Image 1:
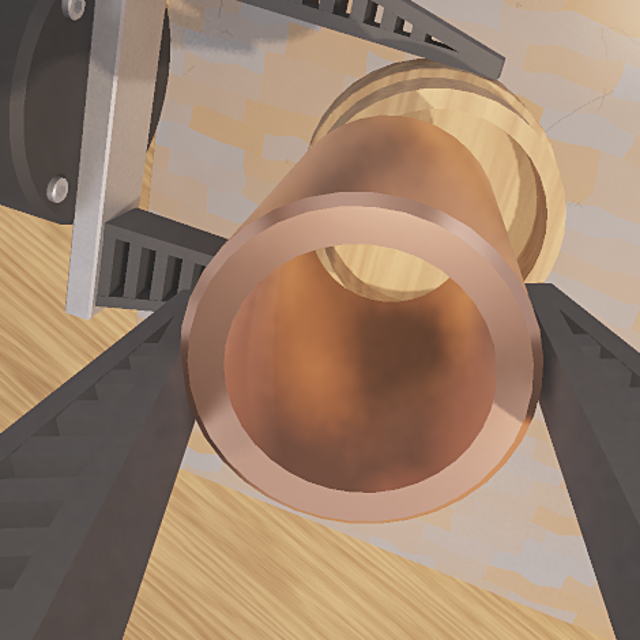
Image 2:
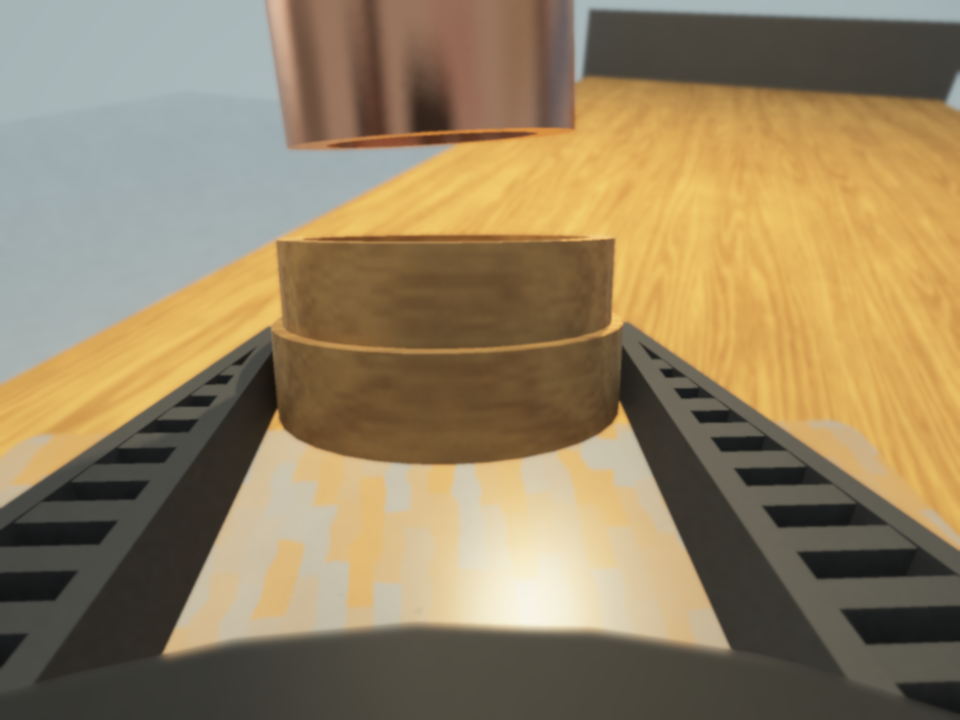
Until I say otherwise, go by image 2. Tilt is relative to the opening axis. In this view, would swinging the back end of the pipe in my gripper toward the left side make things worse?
Yes

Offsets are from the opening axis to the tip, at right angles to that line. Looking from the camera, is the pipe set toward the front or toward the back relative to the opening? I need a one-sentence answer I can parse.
It is set toward the front.

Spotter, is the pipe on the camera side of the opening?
Yes

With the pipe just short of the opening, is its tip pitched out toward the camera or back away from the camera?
Back away from the camera

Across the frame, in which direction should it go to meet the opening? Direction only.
right

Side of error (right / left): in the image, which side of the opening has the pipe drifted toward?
Left
